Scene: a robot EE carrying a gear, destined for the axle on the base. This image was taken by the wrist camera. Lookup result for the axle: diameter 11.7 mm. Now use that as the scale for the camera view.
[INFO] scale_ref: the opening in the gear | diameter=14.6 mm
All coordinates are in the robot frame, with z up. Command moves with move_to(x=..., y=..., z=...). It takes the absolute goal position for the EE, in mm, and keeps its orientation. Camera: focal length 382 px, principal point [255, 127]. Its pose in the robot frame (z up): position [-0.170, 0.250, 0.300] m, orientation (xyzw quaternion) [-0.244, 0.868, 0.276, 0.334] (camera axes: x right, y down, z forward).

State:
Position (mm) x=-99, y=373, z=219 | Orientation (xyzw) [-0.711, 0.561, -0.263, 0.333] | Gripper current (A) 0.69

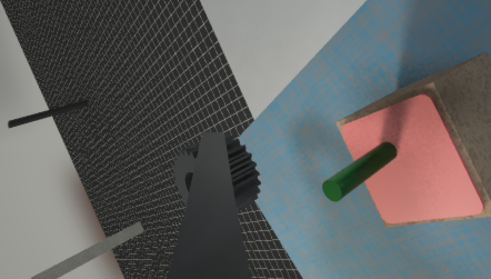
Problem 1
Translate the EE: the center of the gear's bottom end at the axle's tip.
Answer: move_to(x=-128, y=386, z=175)
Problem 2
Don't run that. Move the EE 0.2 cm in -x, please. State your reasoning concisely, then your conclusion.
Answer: Now at x=-99, y=373, z=219
Move by x=-2, y=0, z=0
x: -99 - 2 = -101
y: 373 + 0 = 373
z: 219 + 0 = 219
Final answer: move_to(x=-101, y=373, z=219)
